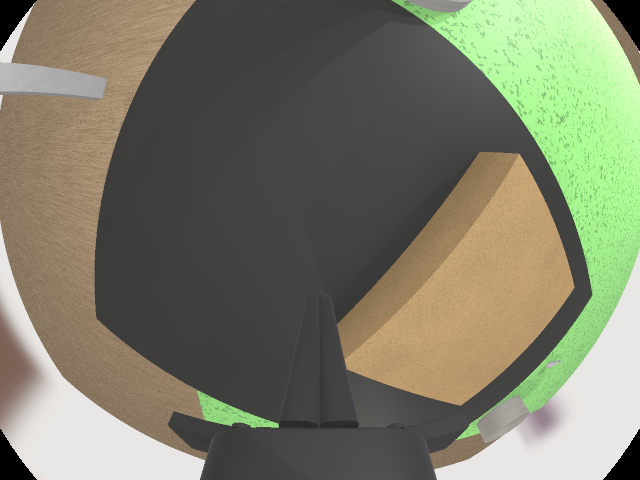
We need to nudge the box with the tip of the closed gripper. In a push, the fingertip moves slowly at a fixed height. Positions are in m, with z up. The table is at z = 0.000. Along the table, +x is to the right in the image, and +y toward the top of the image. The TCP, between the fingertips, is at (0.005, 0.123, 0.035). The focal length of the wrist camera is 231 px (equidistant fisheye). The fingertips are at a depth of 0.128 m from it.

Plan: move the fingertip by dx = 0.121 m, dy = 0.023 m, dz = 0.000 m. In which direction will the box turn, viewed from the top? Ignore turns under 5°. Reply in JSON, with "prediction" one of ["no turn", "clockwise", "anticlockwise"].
{"prediction": "clockwise"}

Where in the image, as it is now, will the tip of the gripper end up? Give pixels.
(501, 255)
